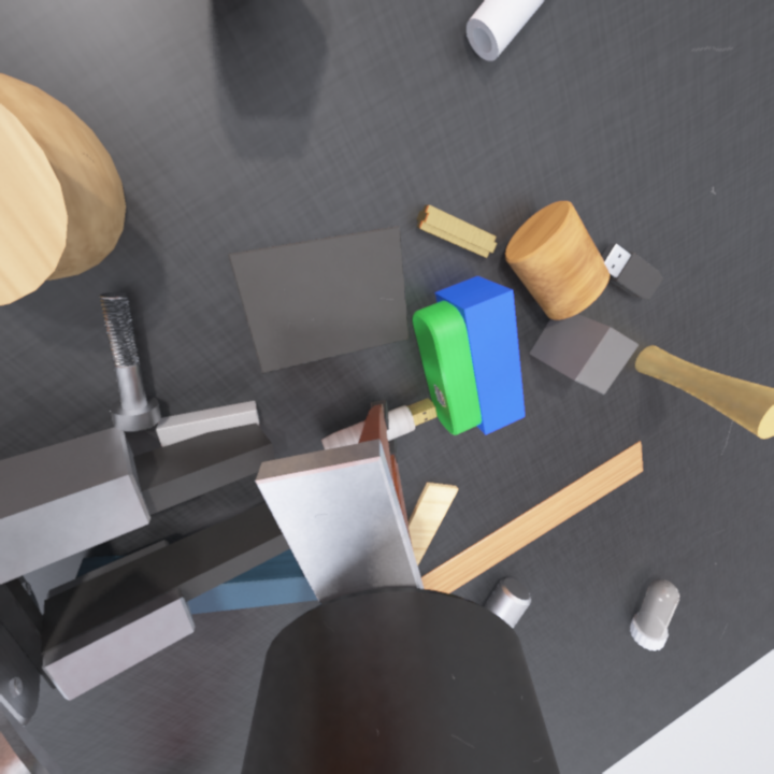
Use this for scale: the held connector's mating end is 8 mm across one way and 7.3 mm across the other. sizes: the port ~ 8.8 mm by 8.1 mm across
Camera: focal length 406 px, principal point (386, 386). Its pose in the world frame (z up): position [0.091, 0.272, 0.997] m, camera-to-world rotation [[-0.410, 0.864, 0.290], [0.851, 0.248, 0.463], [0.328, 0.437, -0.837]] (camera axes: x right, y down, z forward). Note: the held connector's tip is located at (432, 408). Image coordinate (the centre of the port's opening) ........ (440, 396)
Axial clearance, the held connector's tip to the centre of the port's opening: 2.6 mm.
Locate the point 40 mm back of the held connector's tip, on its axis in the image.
(354, 439)
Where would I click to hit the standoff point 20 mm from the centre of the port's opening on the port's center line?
(399, 413)
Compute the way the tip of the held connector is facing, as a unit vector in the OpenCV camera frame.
[0.92, -0.35, 0.18]
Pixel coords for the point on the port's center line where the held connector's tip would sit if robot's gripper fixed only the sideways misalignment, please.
(434, 398)
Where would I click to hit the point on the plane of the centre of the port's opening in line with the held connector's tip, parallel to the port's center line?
(437, 406)
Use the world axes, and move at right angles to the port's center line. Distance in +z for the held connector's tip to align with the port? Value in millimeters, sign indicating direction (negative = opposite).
6.5
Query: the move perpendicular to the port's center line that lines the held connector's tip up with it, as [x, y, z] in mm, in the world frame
[-7.0, -6.2, 6.5]
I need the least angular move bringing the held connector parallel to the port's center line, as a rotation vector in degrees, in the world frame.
[0, 0, 2]
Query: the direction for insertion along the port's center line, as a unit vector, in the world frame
[-0.66, 0.75, 0.00]
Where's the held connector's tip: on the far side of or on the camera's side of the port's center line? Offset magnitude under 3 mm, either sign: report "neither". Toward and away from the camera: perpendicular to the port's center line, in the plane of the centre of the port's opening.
far side
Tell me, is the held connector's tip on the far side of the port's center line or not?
yes
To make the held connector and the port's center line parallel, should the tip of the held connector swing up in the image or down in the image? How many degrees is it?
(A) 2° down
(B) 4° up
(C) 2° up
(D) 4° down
C
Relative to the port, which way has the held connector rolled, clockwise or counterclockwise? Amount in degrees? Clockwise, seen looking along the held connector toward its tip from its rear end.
Unclear from this view: probably between 18° clockwise and 13° counterclockwise. I'd look again from closer, or from another side.
